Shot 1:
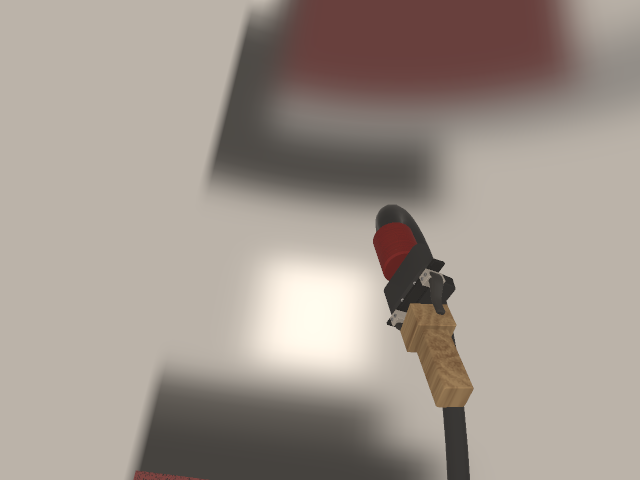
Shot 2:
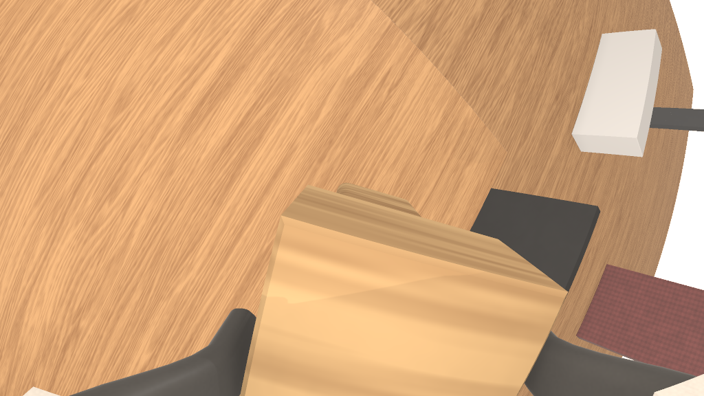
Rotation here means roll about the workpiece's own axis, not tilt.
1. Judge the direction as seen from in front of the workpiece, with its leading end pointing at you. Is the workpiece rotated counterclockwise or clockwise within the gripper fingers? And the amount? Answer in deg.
16.2° counterclockwise
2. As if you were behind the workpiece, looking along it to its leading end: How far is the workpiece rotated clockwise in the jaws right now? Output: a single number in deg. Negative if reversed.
16.2
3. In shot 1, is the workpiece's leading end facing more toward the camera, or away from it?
toward
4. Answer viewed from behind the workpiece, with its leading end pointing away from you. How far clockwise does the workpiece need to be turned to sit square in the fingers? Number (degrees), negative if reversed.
-16.2
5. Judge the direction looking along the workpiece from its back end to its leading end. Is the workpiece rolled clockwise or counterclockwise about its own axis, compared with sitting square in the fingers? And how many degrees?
16.2° clockwise
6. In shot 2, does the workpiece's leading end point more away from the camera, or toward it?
away
